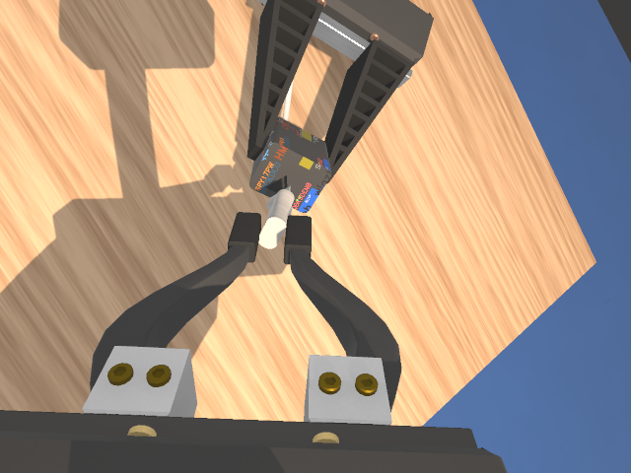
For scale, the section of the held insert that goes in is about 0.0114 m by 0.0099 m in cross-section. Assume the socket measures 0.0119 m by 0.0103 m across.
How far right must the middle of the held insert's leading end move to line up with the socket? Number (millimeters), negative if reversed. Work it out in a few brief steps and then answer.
Tip at x=284, y=197, socket at x=279, y=187
Gap along the axis ≈ 10.3 mm
Pushed straight in, it lands at x=284, y=187
Its miss has a component of 4.6 px right
Scale that way ≈ 2.16 px/mm
Offset = 4.6 / 2.16 = 2.1 mm
Final answer: -2.1
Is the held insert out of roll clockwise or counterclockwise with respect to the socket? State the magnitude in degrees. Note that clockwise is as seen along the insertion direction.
3 deg counterclockwise
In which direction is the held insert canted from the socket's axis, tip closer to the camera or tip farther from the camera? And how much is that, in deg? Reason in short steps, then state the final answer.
If it were straight, the held insert would be seen about 28° from end-on
It's seen about 26° from end-on
Its tail end leans 28 - 26 = 2° closer to the camera, so its tip points farther from the camera
Final answer: 2 deg farther
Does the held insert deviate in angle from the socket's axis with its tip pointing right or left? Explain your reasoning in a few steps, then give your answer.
Tip at x=284, y=197
30 mm back along its center line: x=272, y=230
If it were straight, that would be at x=282, y=234
The difference has a component of 9.8 px left
At about 2.62 px/mm, that's 9.8 / 2.62 = 3.7 mm
Its tail end leans asin(3.7 / 30) = 7° that way, so its tip points right
Final answer: Right
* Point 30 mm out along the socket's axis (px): x=277, y=220
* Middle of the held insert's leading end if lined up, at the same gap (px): x=279, y=197
